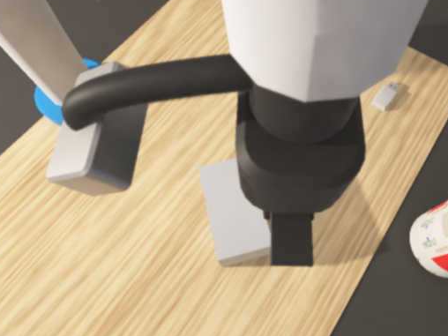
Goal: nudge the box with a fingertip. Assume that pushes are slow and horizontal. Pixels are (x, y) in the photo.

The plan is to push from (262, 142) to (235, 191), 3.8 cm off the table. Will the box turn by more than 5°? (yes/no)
yes
